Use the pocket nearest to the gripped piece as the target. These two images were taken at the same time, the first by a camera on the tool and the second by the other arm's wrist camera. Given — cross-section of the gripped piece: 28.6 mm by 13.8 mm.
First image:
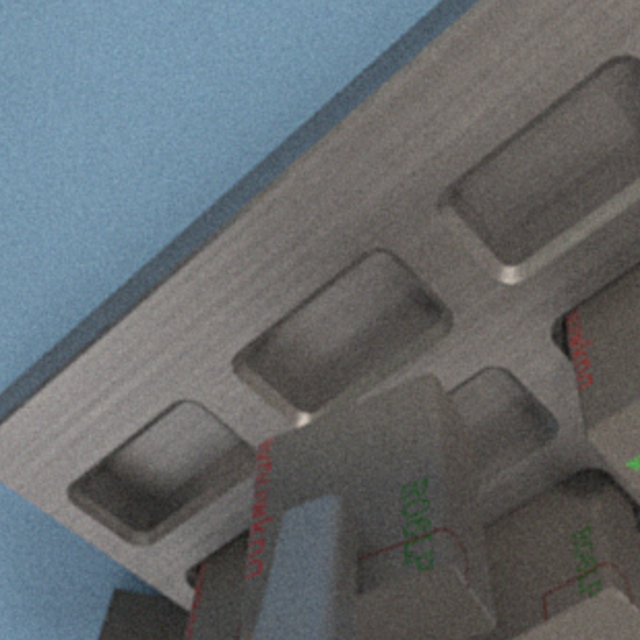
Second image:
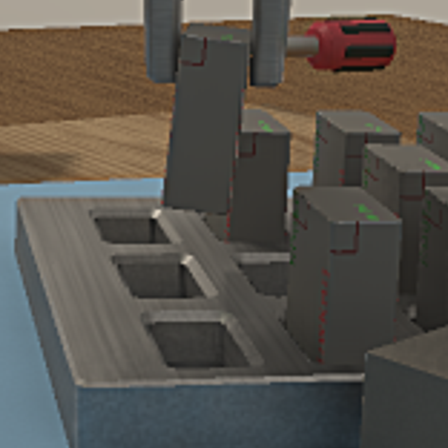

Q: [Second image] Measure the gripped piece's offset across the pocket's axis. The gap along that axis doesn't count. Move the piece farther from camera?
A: No
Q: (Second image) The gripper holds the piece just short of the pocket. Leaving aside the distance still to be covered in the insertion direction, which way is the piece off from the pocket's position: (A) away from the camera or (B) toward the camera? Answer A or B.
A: A
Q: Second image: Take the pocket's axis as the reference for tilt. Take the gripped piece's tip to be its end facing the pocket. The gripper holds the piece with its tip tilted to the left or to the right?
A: The tip is tilted to the left.
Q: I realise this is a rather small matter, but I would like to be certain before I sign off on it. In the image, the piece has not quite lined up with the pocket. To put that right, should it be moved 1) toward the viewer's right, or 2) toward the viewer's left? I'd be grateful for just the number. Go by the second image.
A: 2
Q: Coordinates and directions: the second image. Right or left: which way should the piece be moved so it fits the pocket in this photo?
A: left
